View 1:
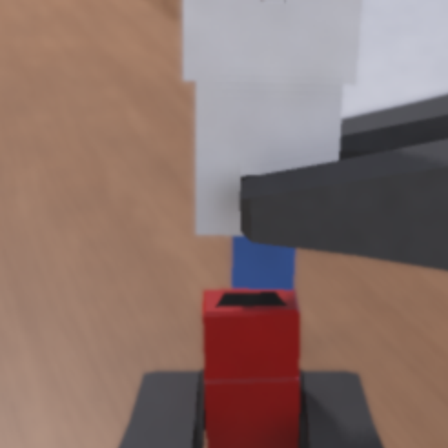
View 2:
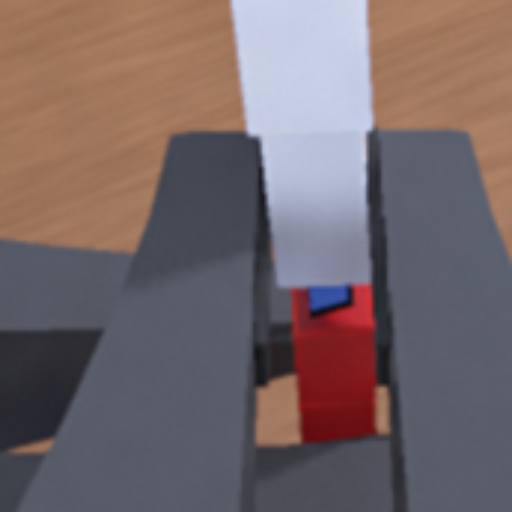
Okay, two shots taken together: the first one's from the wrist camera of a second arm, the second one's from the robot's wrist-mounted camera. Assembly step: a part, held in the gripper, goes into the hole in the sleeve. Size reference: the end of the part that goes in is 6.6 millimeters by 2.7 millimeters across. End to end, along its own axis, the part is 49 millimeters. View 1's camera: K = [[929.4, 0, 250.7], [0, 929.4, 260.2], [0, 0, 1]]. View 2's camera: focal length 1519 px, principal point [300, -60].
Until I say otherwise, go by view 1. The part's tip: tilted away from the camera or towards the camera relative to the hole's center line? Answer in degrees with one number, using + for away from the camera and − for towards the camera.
1.5
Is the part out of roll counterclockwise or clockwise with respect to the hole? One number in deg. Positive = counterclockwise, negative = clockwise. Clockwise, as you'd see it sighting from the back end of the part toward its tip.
-2.8
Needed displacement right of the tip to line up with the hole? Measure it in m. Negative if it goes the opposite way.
-0.001
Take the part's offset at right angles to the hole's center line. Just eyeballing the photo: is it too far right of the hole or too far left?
It's too far right.
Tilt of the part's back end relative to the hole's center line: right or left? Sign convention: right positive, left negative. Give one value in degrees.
1.8
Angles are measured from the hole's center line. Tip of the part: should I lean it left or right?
Right.
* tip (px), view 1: [262, 284]
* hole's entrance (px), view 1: [250, 299]
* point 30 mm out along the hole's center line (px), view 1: [248, 15]
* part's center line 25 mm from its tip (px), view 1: [270, 50]
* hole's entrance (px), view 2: [329, 279]
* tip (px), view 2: [328, 276]
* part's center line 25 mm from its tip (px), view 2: [307, 25]
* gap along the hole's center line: 0.002 m
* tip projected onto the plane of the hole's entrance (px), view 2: [329, 292]
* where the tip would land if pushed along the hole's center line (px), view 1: [262, 299]
